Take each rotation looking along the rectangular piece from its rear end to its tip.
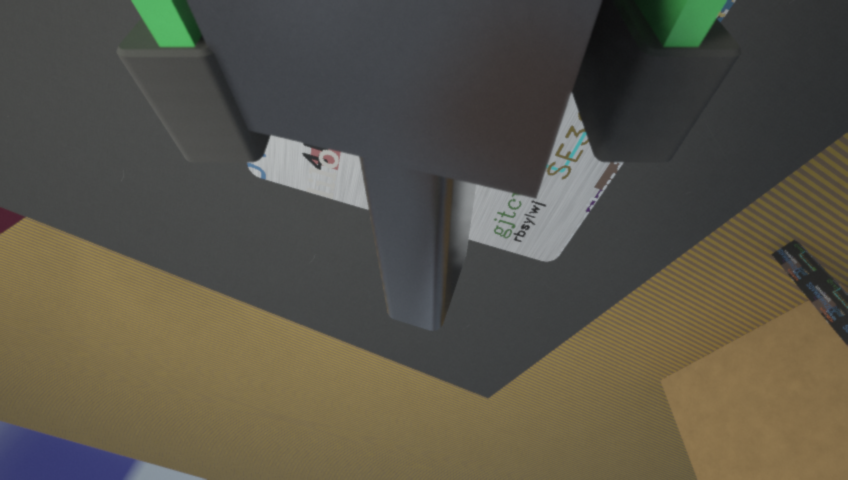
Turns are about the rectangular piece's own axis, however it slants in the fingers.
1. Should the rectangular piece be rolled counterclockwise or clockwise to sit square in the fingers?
counterclockwise
